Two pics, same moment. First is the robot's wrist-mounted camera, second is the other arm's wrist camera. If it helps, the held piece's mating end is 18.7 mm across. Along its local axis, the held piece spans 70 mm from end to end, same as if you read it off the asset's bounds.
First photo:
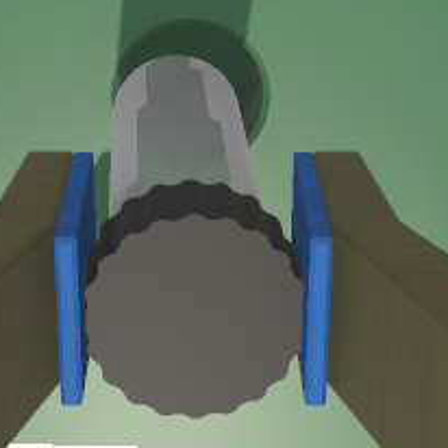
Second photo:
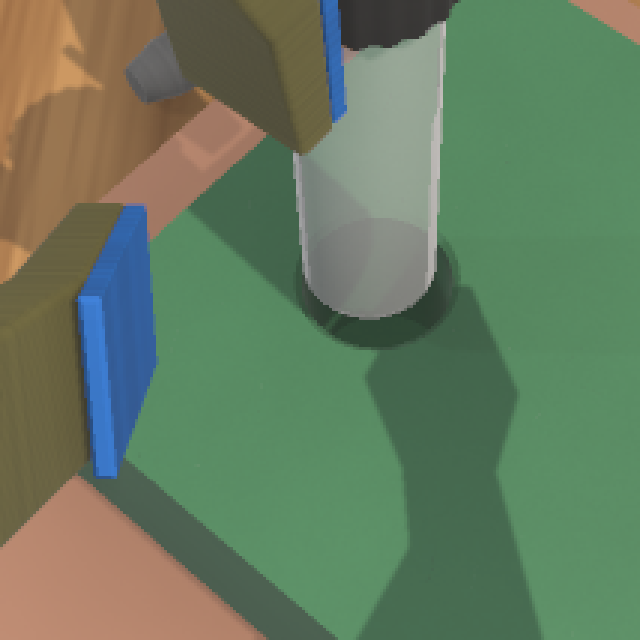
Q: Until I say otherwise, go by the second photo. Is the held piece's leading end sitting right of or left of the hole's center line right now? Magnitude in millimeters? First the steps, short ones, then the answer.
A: Tip at (369, 265), hole at (377, 277)
Gap along the axis ≈ 6.9 mm
Pushed straight in, it lands at (371, 290)
Its miss has a component of 6.8 px left
Scale that way ≈ 6.82 px/mm
Offset = 6.8 / 6.82 = 1.0 mm
Final answer: Left, 1.0 mm
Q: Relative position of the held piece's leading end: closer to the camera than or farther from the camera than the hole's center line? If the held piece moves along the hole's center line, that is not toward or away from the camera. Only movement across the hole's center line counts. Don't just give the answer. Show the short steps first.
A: The second photo: tip at (369, 265), hole at (377, 277)
The first photo: tip at (176, 114), hole at (190, 96)
Let g be the gap along the axis, d the offset away from the second photo's camera, and s the offset to the right in the second photo
s ≈ -1.0 mm
In the second photo it looks 1.8 mm out along the axis: 0.51 g + 0.86 d = 1.8
In the first photo it looks 2.7 mm out along the axis: 0.3 g - 0.65 d + 0.7 s = 2.7
Solving: g = 6.9 mm, d = -2.0 mm
Final answer: Closer
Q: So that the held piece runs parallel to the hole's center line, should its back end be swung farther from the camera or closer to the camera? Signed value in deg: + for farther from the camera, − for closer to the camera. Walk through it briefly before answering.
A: Tip at (369, 265)
50 mm back along its center line: (363, 26)
If it were straight, that would be at (353, 38)
The difference has a component of 10.9 px farther from the camera
At about 6.81 px/mm, that's 10.9 / 6.81 = 1.6 mm
Its back end leans asin(1.6 / 50) = 2° that way, so its tip points closer to the camera
Final answer: -2
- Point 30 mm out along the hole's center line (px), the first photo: (190, 163)
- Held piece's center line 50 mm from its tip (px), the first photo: (188, 246)
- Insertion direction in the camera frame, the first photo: [0.00, -0.40, 0.92]
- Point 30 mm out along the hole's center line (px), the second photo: (369, 159)
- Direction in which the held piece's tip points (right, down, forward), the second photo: [-0.01, 0.52, 0.85]
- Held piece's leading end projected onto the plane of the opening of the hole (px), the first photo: (176, 100)
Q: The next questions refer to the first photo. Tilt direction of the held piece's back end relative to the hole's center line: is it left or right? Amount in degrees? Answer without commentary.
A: Right, 2 deg
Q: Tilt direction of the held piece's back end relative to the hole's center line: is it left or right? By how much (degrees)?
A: Right, 2 deg
